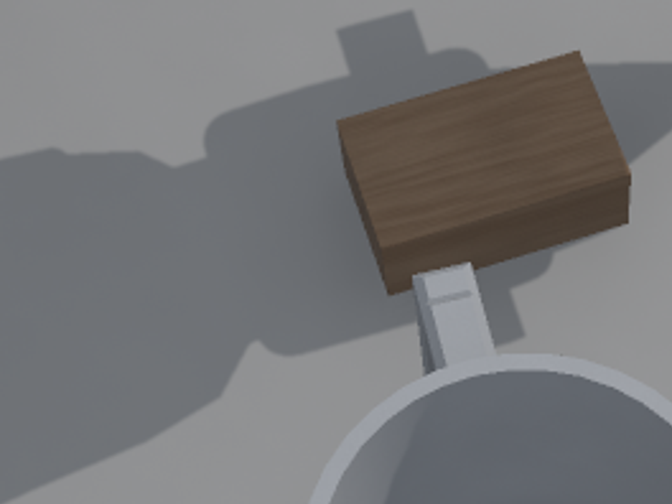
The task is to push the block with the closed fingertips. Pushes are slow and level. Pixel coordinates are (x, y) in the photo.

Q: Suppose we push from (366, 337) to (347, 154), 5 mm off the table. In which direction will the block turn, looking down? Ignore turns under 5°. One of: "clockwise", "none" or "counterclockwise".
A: clockwise
